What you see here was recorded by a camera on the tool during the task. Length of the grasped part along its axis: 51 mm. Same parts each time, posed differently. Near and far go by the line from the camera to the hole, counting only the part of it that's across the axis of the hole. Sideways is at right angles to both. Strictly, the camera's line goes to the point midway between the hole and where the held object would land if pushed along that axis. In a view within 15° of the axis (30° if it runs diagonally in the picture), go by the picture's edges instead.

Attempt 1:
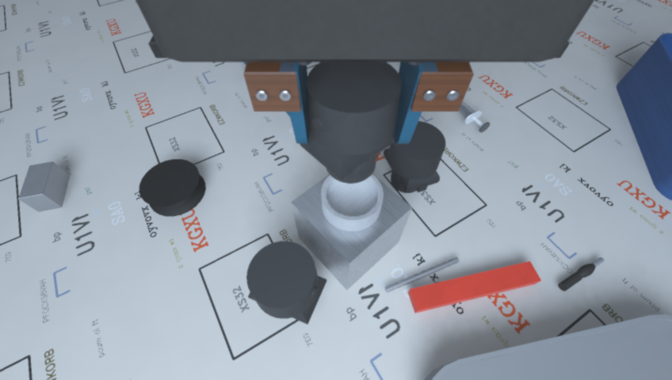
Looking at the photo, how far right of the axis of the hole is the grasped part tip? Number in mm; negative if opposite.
-2.1

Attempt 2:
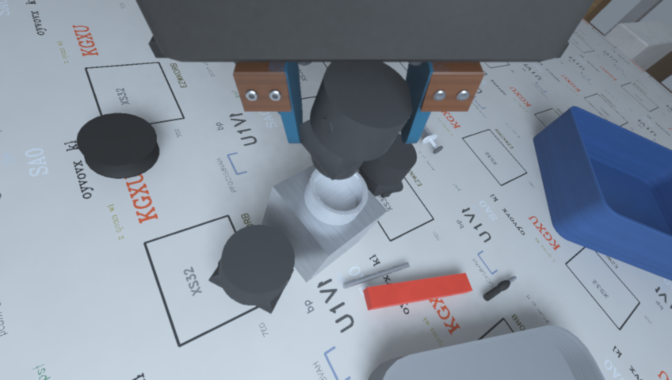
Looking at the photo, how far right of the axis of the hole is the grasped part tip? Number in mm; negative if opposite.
-10.1

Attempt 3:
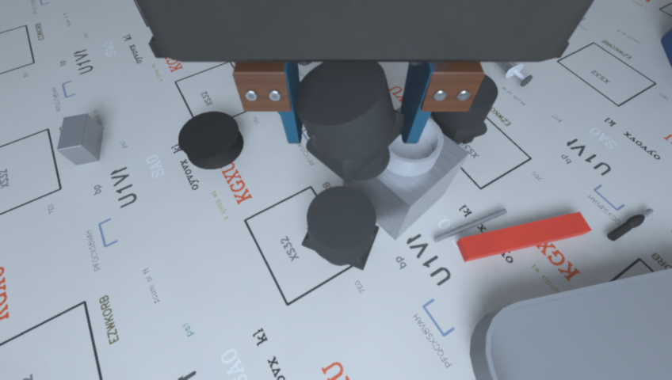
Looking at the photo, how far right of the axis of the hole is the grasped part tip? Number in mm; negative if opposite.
-21.2

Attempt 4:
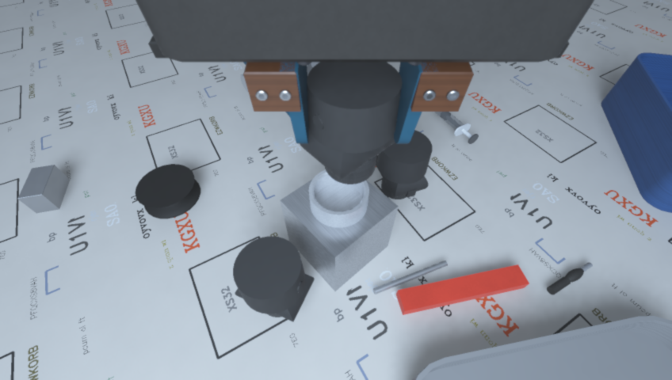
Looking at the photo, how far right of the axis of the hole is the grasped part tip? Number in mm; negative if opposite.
+5.6

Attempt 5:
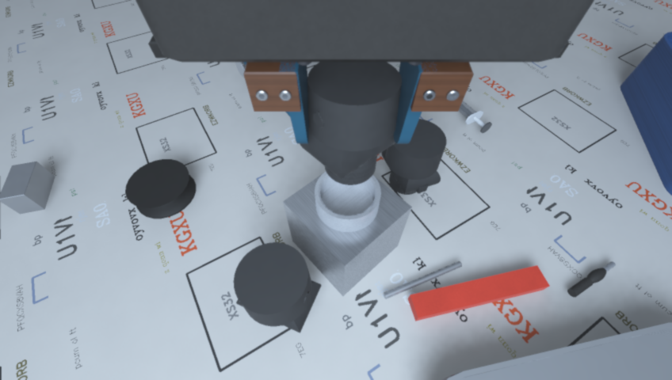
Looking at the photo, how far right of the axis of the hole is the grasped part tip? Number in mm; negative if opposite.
+0.5

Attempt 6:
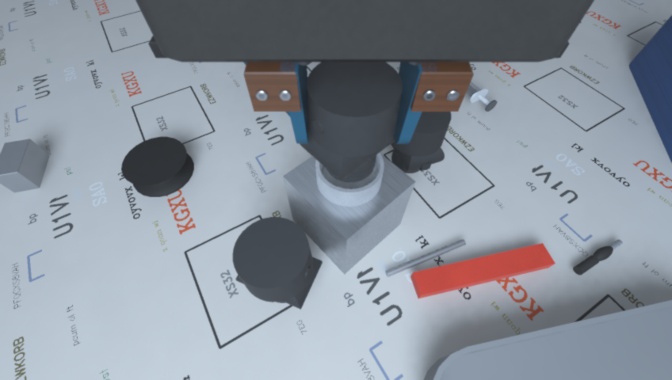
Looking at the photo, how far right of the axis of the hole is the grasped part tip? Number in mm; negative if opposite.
0.0

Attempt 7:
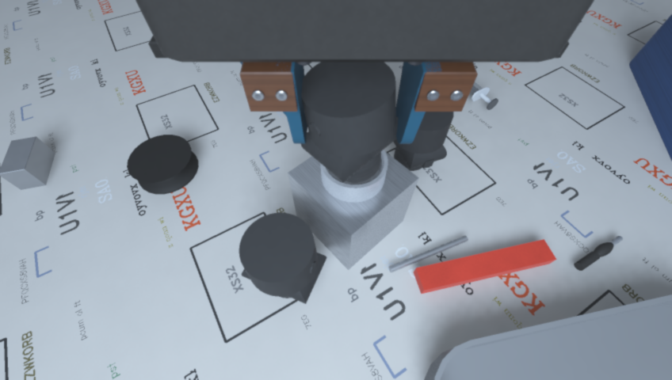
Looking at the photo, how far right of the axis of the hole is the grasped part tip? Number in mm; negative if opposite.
+0.9

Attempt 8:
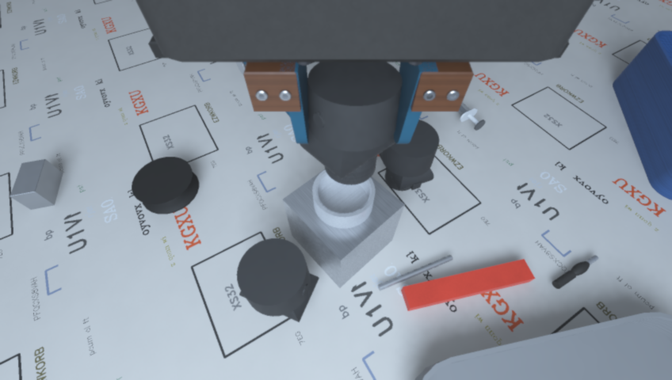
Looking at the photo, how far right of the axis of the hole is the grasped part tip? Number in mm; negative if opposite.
+2.8
